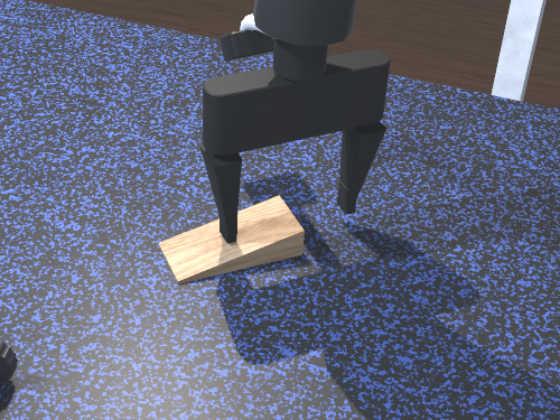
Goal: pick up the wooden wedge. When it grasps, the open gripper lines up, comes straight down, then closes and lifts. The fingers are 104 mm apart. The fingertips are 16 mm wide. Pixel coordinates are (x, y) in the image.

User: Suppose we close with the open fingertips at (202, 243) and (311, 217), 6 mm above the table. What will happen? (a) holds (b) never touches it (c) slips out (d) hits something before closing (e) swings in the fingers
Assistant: d
